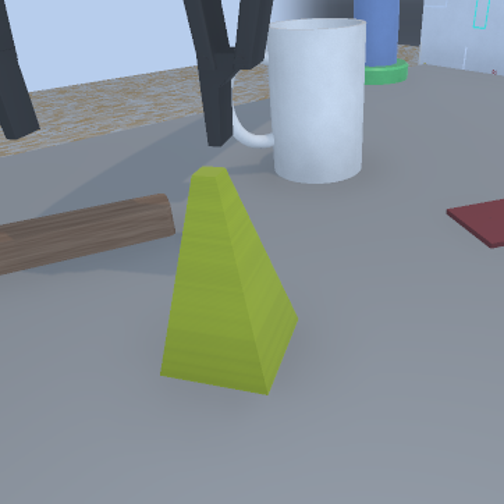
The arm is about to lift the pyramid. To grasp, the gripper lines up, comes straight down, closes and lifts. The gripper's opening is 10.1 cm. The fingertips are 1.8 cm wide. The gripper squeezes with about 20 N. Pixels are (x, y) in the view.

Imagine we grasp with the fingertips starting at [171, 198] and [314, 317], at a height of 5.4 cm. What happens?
It's held firmly, and lifts cleanly.
